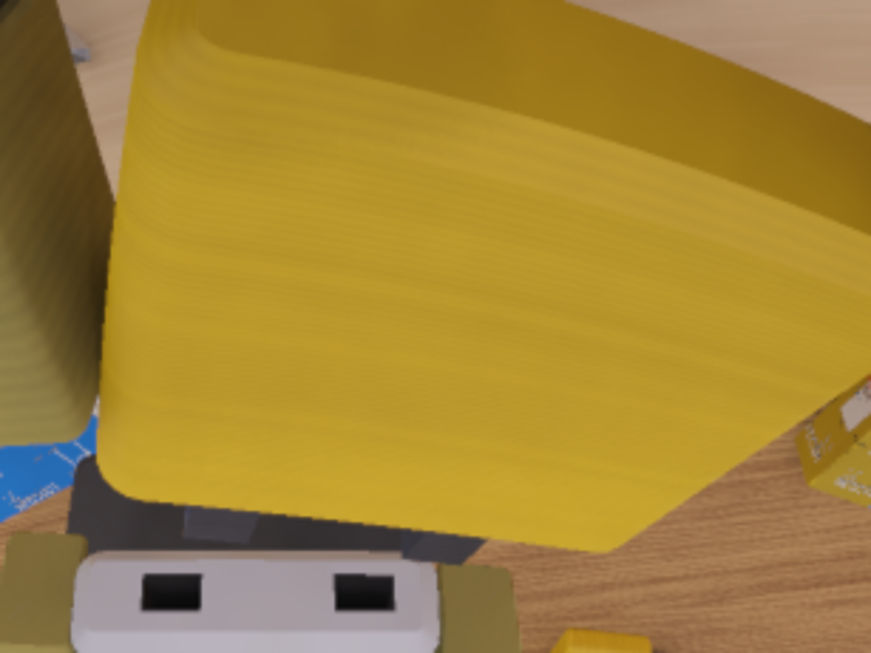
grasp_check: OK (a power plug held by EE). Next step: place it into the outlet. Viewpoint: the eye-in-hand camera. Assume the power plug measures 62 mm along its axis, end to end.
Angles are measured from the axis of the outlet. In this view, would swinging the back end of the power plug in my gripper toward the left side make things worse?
No
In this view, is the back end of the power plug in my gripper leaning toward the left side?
No
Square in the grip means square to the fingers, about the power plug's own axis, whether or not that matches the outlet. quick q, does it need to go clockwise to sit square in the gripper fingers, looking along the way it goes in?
yes
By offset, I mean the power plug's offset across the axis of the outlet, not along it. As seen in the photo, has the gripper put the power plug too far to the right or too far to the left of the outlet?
It has put it too far to the right.
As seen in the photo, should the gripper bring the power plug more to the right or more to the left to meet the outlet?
It should bring it more to the left.
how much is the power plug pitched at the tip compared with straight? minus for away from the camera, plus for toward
-5°
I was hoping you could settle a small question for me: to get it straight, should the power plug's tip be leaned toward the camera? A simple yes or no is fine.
Yes
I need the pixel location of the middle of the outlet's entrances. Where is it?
(267, 592)
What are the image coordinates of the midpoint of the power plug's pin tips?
(325, 534)
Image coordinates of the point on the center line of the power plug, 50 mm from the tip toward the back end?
(535, 223)
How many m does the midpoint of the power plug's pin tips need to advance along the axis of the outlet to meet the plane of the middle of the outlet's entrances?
0.015 m
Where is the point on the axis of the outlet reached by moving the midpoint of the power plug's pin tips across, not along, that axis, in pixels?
(264, 532)
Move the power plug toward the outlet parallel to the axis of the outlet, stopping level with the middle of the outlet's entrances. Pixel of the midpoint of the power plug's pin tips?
(321, 593)
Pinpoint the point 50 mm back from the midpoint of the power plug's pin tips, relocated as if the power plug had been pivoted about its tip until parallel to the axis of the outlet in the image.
(359, 144)
